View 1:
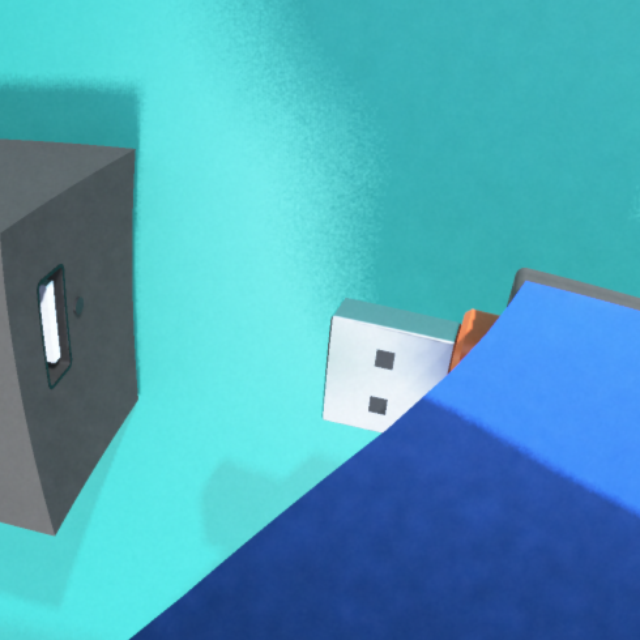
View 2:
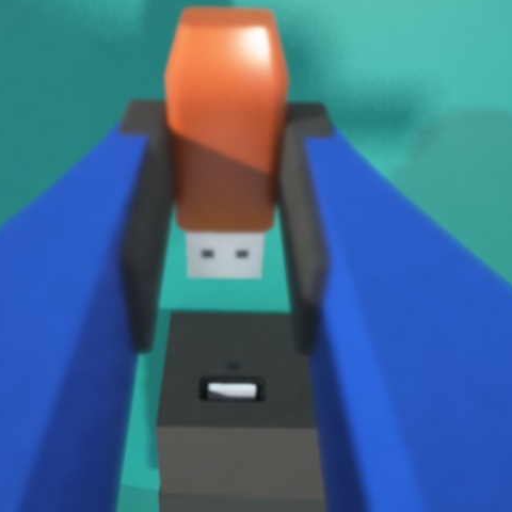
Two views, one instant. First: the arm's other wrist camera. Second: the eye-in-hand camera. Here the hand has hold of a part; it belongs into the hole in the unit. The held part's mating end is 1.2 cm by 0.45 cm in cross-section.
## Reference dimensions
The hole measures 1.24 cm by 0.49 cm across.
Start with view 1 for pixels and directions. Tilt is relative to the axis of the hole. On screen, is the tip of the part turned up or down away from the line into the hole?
up
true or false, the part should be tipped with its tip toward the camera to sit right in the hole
true
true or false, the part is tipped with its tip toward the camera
false
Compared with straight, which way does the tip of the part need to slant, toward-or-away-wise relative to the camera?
Toward the camera
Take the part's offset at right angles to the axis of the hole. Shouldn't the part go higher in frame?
No
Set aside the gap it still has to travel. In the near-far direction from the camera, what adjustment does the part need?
Move it farther from the camera.
